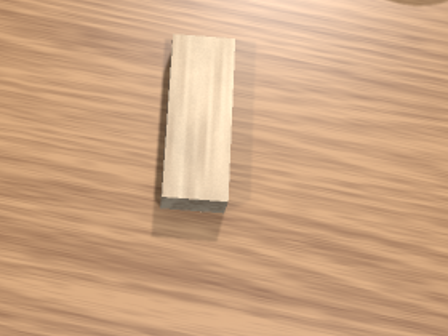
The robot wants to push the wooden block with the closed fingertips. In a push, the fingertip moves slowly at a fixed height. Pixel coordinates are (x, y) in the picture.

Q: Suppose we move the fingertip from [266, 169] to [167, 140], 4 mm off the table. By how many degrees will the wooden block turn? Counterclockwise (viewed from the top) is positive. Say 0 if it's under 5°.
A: -53
